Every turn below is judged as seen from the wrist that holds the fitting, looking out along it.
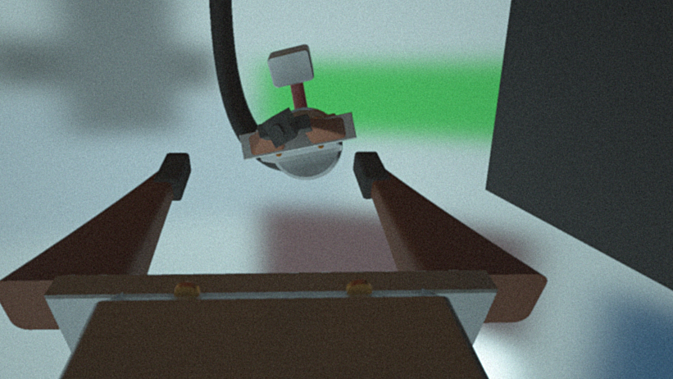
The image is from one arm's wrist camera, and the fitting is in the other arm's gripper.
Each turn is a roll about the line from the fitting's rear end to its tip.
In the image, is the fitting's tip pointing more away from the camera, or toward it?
Toward
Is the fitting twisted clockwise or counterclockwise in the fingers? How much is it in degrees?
Clockwise, 17.0°
